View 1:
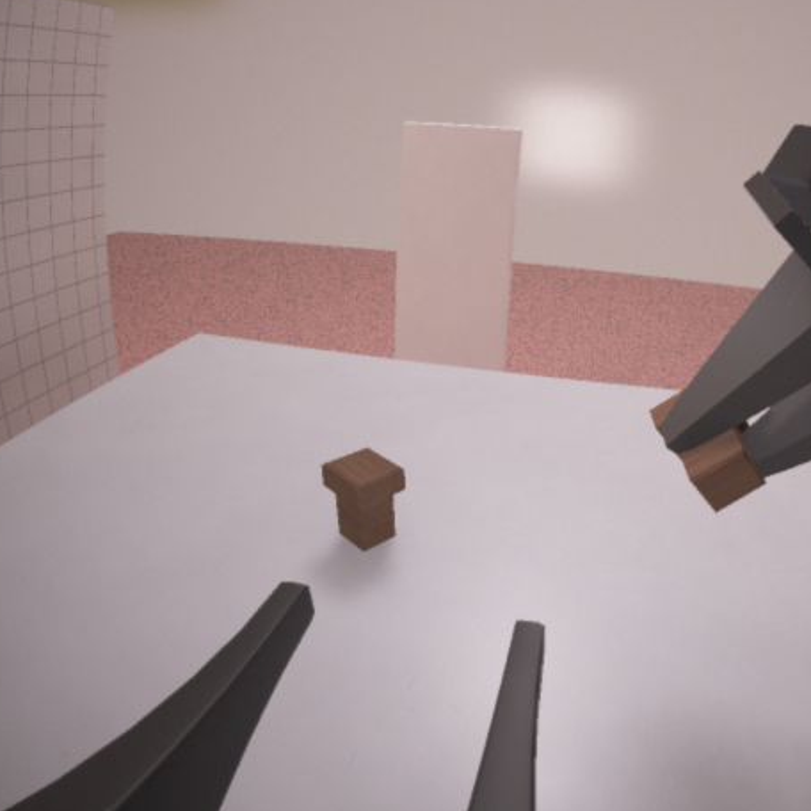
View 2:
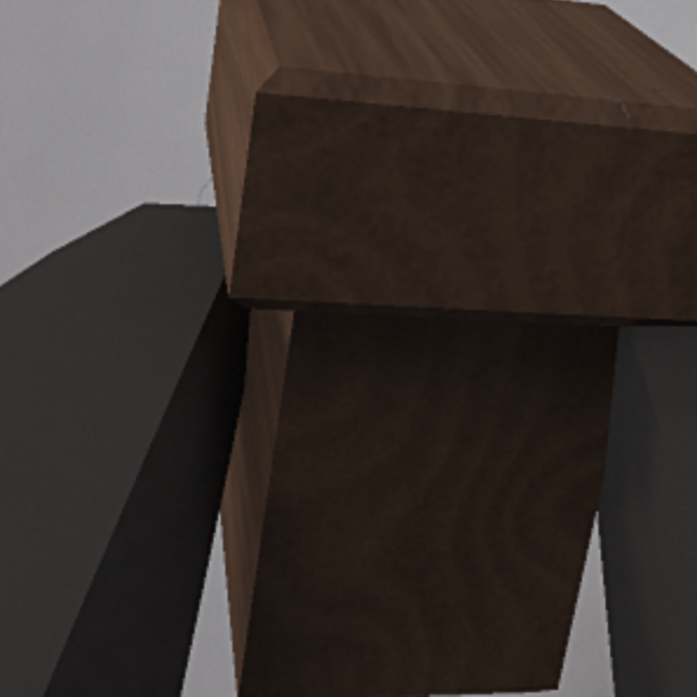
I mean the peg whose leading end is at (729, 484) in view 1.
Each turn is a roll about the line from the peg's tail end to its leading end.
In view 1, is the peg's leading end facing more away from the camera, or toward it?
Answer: Toward
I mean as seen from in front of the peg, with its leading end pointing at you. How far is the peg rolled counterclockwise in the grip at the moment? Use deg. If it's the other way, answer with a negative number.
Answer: -13
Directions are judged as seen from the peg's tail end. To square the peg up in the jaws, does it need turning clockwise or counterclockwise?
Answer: Clockwise
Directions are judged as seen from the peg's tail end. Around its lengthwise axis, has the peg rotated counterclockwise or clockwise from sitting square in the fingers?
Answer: Counterclockwise
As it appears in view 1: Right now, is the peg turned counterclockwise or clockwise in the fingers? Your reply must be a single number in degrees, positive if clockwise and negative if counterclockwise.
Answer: 13
